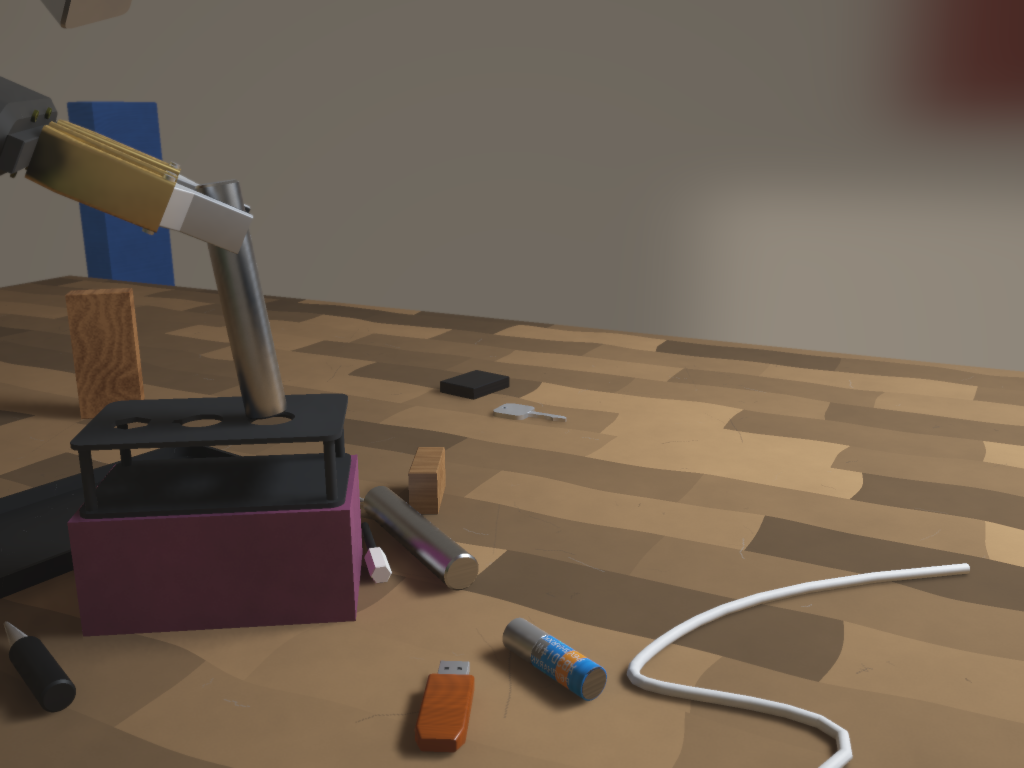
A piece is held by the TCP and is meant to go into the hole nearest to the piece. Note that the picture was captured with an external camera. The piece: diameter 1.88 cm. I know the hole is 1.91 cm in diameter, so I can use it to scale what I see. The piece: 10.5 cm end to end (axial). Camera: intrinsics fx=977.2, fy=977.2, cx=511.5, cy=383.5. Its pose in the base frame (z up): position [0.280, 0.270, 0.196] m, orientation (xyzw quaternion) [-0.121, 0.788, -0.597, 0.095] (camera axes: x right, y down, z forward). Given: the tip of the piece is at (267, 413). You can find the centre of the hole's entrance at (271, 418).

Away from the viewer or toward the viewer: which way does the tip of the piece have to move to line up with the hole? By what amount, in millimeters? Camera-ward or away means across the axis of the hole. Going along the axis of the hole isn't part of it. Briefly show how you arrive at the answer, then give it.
Tip at (267, 413), hole at (271, 418)
Gap along the axis ≈ 2.3 mm
Pushed straight in, it lands at (267, 418)
Its miss has a component of 0.0 px toward the viewer
Scale that way ≈ 0.64 px/mm
Offset = 0.0 / 0.64 = 0.0 mm
So: 0.0 mm
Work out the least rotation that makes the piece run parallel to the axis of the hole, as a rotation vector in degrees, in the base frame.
[3, -7, 0]
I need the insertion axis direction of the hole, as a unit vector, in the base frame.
[0.00, 0.00, -1.00]
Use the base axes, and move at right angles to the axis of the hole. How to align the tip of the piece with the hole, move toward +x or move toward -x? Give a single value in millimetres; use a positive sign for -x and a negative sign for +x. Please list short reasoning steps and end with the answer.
Move to the right ≈ 1.6 mm, along [-0.84, -0.54, 0.00]
Move away from the viewer ≈ 0.0 mm, along [0.54, -0.84, 0.00]
x: 1.6 × -0.84 + 0.0 × 0.54 = -1.3 mm
So: +1.3
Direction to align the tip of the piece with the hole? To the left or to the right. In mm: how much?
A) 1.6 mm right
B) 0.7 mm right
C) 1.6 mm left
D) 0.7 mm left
A
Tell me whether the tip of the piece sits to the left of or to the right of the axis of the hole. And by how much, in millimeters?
left, 1.6 mm
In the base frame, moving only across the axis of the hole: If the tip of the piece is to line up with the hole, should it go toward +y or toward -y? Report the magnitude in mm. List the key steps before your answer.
Move to the right ≈ 1.6 mm, along [-0.84, -0.54, 0.00]
Move away from the viewer ≈ 0.0 mm, along [0.54, -0.84, 0.00]
y: 1.6 × -0.54 + 0.0 × -0.84 = -0.9 mm
So: -y, 0.9 mm
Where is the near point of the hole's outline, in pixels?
(271, 424)
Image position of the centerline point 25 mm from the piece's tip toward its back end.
(255, 361)
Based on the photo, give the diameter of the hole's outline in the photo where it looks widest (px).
43 px
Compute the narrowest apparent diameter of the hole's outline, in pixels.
12 px
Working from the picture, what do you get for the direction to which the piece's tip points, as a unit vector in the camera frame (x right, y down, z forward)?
[0.14, 0.95, 0.27]
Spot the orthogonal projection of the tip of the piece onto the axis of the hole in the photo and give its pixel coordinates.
(270, 413)
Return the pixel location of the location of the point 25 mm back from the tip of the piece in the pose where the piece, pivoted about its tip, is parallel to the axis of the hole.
(263, 360)
